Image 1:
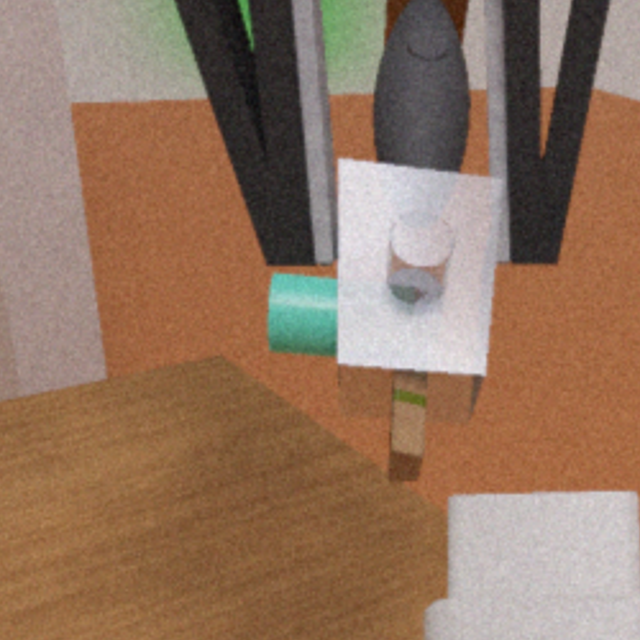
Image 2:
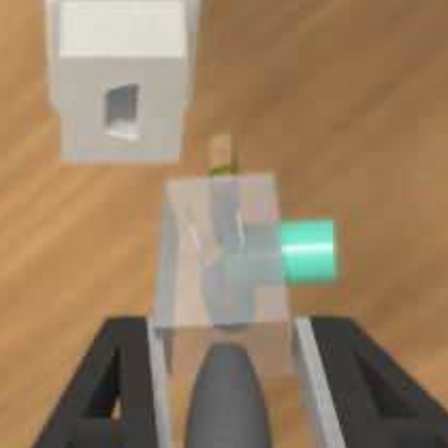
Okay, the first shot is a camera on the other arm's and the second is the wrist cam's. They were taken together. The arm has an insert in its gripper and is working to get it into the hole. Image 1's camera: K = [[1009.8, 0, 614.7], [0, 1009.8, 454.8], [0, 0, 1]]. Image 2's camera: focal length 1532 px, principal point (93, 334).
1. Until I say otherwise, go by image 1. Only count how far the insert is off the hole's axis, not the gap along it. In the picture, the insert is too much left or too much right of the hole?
Too much left
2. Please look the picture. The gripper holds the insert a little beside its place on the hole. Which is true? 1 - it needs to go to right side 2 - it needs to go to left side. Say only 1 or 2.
1
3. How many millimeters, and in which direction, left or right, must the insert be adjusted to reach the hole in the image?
10.4 mm, right
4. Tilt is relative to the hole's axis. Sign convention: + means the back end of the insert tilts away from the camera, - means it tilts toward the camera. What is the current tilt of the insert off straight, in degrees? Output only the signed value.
+3
